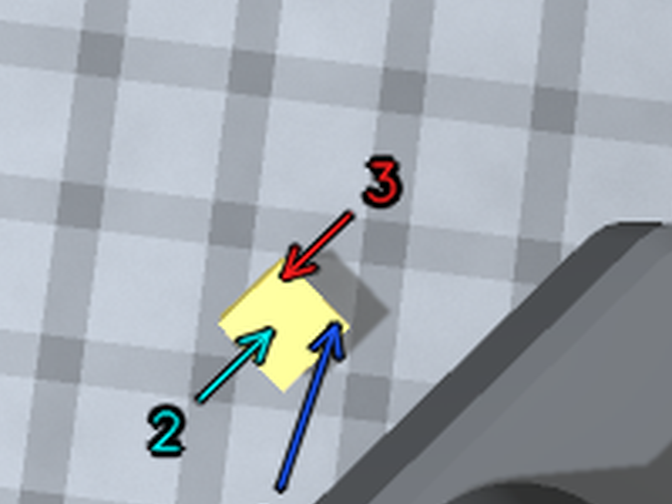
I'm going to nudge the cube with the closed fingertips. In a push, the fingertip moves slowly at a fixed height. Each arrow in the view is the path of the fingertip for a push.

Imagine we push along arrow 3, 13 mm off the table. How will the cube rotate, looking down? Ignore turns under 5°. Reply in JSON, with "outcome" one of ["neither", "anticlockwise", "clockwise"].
{"outcome": "anticlockwise"}
